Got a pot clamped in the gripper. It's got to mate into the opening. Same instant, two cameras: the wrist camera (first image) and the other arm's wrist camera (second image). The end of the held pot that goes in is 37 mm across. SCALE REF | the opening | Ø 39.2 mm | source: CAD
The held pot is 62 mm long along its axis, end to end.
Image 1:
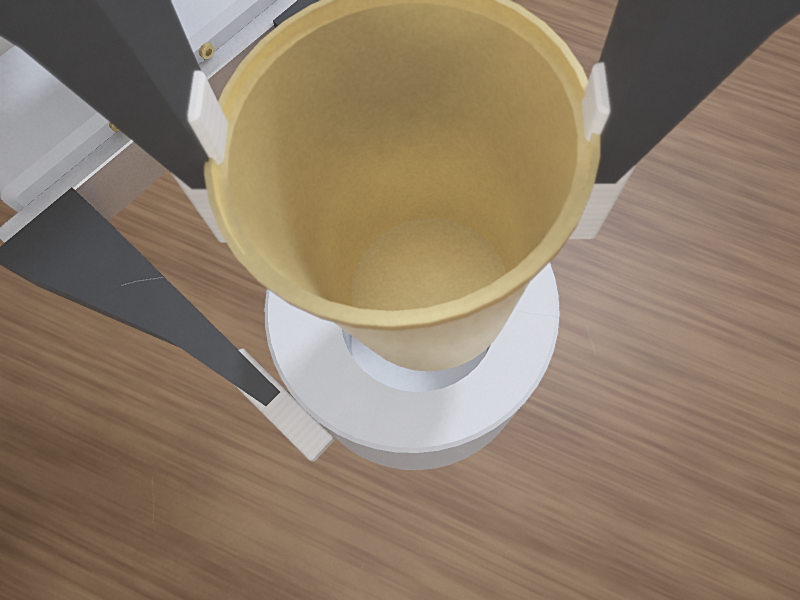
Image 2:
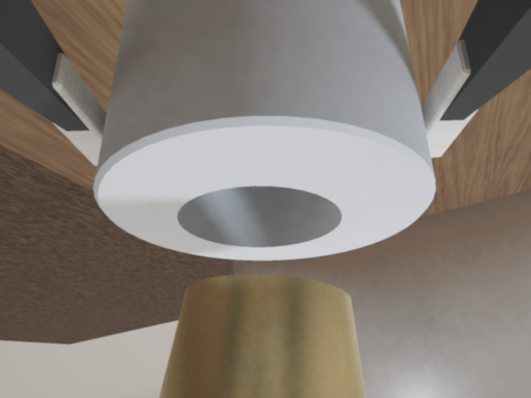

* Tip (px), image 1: (428, 290)
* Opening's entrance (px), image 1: (418, 314)
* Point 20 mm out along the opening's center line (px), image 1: (417, 287)
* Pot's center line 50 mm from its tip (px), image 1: (405, 179)
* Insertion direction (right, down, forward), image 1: [0.04, 0.33, 0.94]
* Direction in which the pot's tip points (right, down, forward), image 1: [0.11, 0.32, 0.94]
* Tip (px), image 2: (268, 299)
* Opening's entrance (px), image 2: (259, 222)
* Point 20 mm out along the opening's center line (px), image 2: (260, 306)
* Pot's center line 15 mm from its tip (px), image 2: (264, 369)
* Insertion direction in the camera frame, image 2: [-0.01, -0.91, 0.42]
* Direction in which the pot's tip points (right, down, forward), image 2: [0.05, -0.89, 0.46]
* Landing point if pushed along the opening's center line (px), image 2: (267, 224)
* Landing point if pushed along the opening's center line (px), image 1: (428, 315)
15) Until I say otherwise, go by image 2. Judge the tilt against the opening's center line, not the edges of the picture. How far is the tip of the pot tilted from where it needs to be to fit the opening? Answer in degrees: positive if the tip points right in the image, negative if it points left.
+3.4°
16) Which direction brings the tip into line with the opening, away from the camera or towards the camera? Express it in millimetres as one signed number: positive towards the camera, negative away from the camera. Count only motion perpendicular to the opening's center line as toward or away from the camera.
1.9
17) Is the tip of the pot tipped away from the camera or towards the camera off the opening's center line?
Away
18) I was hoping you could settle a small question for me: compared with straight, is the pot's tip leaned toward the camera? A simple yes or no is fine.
No
